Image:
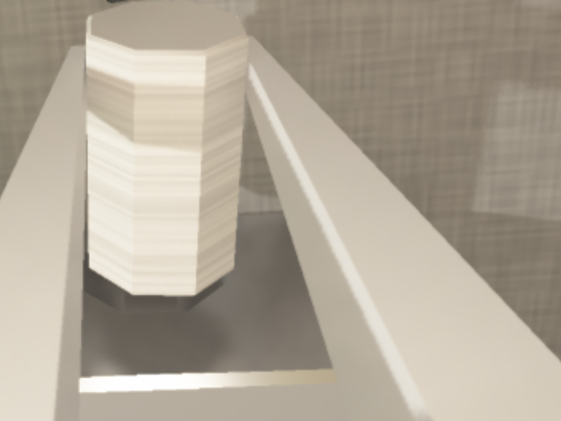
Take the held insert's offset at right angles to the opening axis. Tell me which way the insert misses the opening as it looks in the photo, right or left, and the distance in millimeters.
Right, 2 millimeters
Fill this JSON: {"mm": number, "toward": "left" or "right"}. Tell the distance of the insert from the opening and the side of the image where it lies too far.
{"mm": 2, "toward": "right"}
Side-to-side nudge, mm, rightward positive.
-2 mm
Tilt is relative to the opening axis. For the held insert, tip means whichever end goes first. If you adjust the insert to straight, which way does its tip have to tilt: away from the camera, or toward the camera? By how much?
Toward the camera, 2 degrees
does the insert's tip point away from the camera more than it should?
yes
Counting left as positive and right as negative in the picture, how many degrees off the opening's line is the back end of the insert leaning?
-3°
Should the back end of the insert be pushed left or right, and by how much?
Left, 3°
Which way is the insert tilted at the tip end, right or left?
Left
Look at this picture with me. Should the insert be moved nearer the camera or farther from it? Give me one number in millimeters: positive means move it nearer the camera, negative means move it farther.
-10 mm
